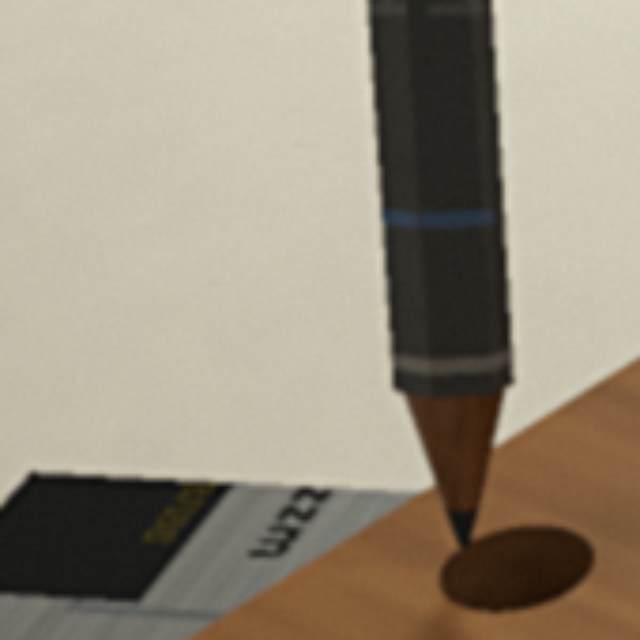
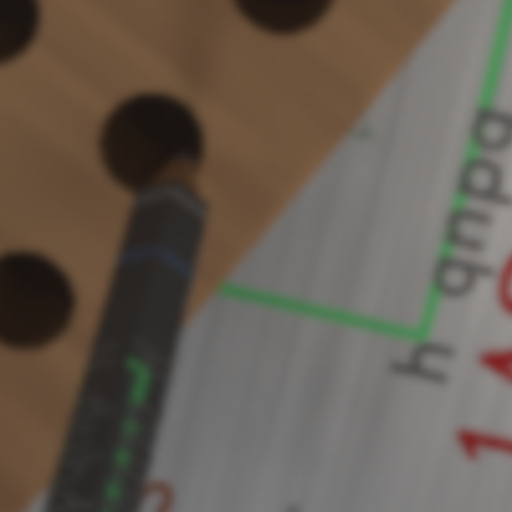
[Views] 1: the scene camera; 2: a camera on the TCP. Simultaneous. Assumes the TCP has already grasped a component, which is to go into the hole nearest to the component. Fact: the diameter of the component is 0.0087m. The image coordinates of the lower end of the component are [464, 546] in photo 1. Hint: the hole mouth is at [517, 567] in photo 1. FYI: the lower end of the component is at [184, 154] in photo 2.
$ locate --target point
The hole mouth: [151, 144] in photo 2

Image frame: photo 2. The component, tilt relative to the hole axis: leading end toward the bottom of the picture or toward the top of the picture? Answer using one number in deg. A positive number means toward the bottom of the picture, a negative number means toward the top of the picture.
-21

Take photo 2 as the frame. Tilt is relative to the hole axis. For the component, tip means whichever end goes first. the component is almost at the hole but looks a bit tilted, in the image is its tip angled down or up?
its tip is angled up.

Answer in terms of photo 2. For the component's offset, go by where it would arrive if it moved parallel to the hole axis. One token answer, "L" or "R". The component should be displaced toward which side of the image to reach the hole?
L

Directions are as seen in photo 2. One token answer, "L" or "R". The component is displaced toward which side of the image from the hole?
R
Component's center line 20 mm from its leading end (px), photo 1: [447, 272]
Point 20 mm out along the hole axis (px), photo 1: [461, 330]
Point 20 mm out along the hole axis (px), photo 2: [136, 181]
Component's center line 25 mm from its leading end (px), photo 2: [150, 291]
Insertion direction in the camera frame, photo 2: [0.20, -0.16, 0.97]
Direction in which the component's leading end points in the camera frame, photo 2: [0.25, -0.49, 0.83]
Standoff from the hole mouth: 1.8 mm
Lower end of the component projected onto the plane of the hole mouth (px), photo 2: [185, 151]
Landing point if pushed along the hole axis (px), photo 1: [469, 566]

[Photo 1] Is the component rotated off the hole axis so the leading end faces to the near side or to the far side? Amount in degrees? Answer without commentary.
19° to the near side
